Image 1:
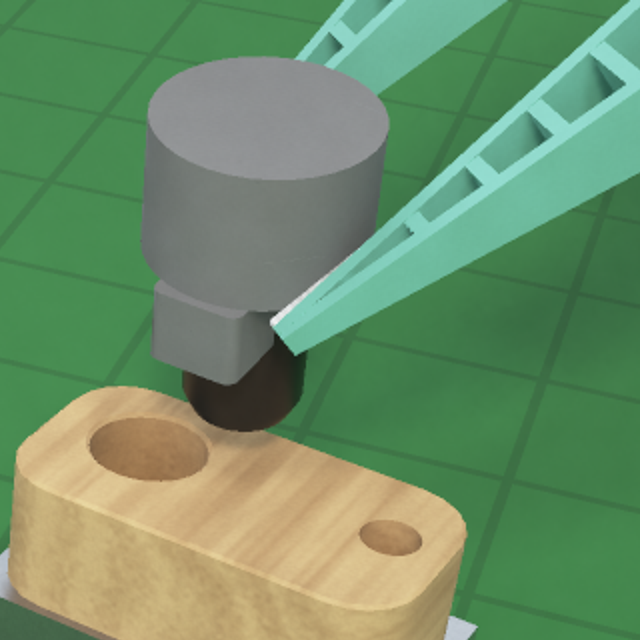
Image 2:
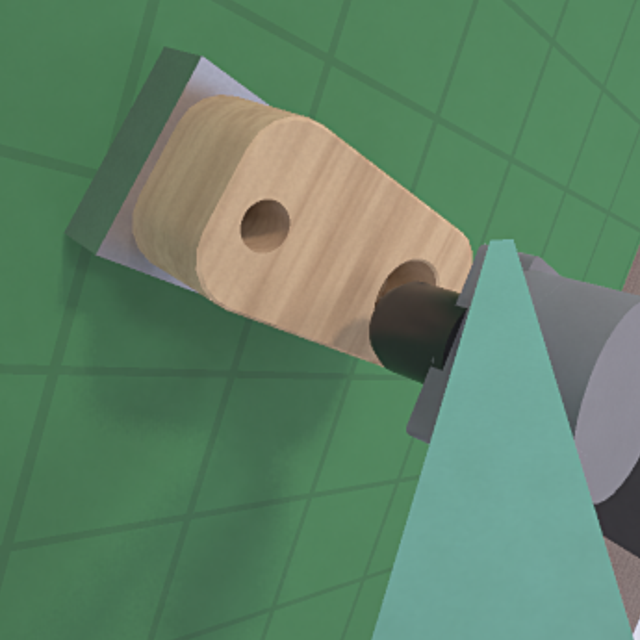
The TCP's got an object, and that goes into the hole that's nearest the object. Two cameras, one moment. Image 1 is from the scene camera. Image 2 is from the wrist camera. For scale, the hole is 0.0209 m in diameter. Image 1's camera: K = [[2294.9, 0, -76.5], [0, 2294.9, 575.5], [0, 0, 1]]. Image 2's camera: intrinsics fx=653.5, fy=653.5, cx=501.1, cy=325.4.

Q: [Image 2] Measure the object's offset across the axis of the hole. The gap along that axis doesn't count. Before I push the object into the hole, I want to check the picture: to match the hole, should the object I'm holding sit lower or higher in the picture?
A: higher
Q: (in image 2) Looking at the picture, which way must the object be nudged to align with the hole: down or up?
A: Up
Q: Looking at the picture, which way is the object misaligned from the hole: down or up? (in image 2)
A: Down
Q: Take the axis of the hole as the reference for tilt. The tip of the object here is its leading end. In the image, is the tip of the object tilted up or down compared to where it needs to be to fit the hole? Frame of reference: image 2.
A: down
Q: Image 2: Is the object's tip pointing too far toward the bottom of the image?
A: Yes
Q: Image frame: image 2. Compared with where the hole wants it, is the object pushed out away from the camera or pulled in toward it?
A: Pulled in
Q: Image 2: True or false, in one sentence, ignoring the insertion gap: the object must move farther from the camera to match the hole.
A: True, it must move farther from the camera.
